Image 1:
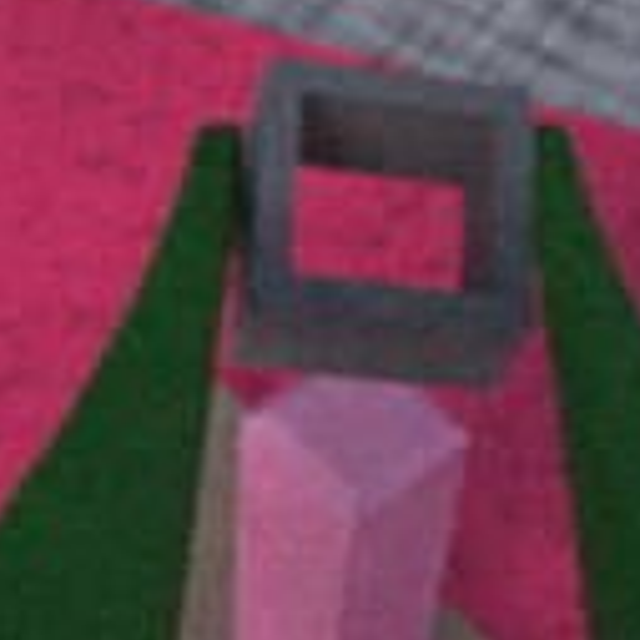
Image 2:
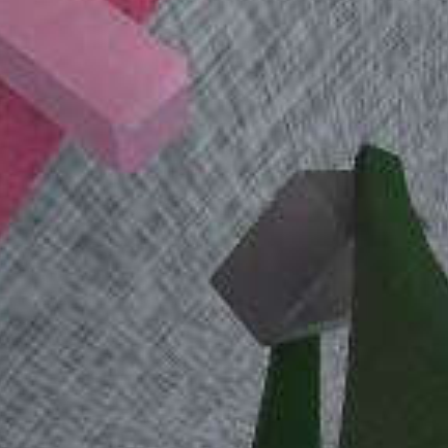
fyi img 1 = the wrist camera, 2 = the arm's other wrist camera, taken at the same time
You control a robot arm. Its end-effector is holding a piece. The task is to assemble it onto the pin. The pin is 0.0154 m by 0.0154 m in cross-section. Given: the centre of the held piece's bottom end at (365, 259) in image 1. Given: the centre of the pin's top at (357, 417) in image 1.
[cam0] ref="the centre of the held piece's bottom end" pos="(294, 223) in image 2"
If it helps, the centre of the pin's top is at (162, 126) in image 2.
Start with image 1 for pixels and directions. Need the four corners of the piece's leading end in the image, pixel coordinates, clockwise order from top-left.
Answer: (242, 127), (494, 160), (493, 395), (226, 366)
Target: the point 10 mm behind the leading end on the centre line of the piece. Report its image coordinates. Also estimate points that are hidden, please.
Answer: (391, 205)
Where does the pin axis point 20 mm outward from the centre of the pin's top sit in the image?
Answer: (371, 294)
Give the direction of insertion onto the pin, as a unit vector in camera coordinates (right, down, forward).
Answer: [-0.07, 0.64, 0.77]
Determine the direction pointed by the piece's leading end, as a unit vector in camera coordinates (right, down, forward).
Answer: [-0.21, 0.49, 0.85]
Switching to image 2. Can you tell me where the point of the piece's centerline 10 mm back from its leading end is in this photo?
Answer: (337, 273)
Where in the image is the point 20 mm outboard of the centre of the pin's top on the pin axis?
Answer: (261, 202)
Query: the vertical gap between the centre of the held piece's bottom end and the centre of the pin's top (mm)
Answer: 26.3 mm
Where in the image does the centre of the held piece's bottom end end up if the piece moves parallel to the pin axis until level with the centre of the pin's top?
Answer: (161, 121)
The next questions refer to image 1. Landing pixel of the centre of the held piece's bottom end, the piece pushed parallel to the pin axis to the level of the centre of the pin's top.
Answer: (347, 425)
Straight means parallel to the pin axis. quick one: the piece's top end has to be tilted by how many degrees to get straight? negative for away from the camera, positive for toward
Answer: -9°
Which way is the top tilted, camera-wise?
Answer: Toward the camera.
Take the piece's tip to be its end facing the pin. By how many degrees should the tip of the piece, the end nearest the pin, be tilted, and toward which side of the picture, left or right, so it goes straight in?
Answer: 9° to the right
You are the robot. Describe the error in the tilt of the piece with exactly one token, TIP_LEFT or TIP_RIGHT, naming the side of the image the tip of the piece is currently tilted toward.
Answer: TIP_LEFT
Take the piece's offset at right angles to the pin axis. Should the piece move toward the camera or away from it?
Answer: away
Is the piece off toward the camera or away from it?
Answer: toward
